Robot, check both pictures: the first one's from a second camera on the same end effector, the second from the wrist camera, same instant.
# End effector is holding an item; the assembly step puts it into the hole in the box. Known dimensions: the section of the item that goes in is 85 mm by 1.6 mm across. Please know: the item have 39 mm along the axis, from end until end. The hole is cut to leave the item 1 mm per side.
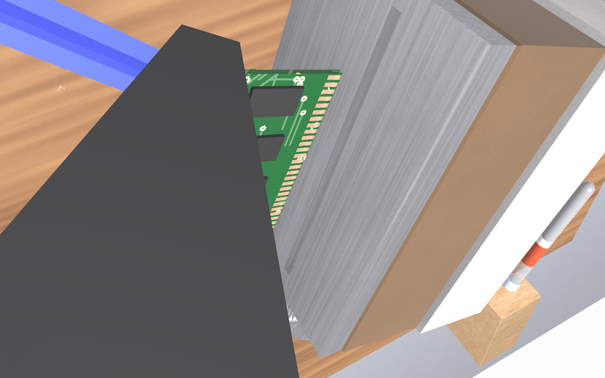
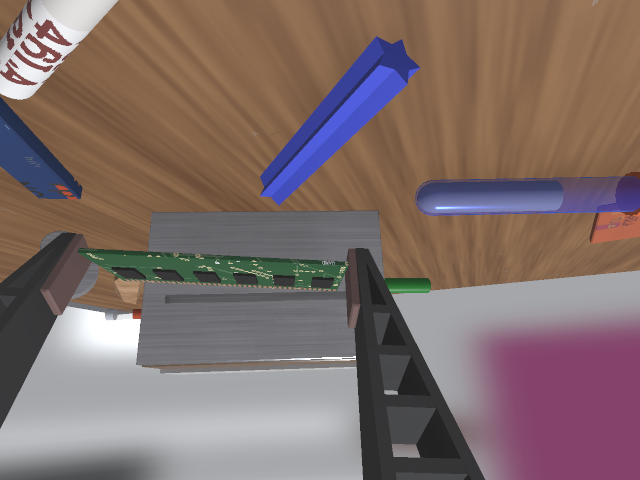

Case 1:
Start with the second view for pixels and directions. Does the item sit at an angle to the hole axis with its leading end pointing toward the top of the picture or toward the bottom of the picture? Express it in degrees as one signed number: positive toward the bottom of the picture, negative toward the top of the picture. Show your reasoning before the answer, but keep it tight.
Leading end at (231, 284)
30 mm back along its center line: (219, 264)
If it were straight, that would be at (219, 264)
The difference has a component of 0.0 px toward the top of the picture
At about 2.87 px/mm, that's 0.0 / 2.87 = 0.0 mm
Its tail end leans asin(0.0 / 30) = 0° that way
Answer: 0
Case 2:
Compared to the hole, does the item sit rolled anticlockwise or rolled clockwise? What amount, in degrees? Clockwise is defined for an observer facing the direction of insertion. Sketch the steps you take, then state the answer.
Across its leading end, its midline runs from (130, 279) to (331, 289)
Matched to the hole, that would run from (129, 286) to (331, 282)
So it's rolled about 4° clockwise
Answer: 4° clockwise
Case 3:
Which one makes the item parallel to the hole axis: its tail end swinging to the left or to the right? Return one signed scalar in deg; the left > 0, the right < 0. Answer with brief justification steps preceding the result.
Leading end at (231, 284)
30 mm back along its center line: (219, 264)
If it were straight, that would be at (219, 264)
The difference has a component of 0.0 px to the left
At about 3.0 px/mm, that's 0.0 / 3.0 = 0.0 mm
Its tail end leans asin(0.0 / 30) = 0° that way
Answer: 0
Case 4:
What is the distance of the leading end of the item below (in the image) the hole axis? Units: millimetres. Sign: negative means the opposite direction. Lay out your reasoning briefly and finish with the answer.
Leading end at (231, 284), hole at (270, 296)
Gap along the axis ≈ 7.7 mm
Pushed straight in, it lands at (234, 288)
Its miss has a component of 7.9 px toward the top of the picture
Scale that way ≈ 2.34 px/mm
Offset = 7.9 / 2.34 = 3.4 mm
Answer: -3.4
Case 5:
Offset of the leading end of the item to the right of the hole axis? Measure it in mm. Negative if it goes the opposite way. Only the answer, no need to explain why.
-15.3
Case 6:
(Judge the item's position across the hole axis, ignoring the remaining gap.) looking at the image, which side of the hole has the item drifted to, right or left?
left
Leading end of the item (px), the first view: (285, 199)
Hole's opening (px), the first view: (332, 163)
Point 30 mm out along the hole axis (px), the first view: (229, 174)
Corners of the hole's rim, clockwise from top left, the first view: (391, 6), (400, 14), (289, 275), (284, 267)
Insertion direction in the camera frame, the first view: [0.83, -0.11, 0.55]
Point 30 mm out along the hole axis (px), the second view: (266, 280)
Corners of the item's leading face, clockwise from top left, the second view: (130, 277), (331, 287), (331, 291), (129, 281)
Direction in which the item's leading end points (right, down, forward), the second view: [-0.06, 0.32, 0.94]
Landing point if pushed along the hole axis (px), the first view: (308, 196)
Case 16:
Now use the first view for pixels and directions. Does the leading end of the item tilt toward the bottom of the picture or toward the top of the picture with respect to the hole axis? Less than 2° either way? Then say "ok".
ok
